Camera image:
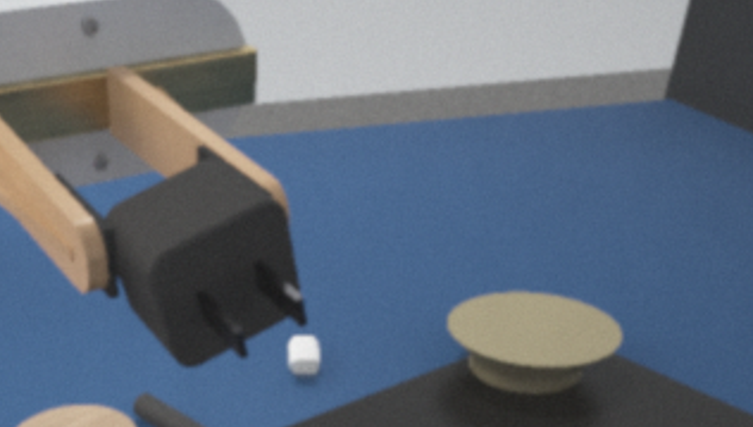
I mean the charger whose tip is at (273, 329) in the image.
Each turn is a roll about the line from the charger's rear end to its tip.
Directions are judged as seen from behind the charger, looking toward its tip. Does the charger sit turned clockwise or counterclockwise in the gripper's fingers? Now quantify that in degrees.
15° clockwise
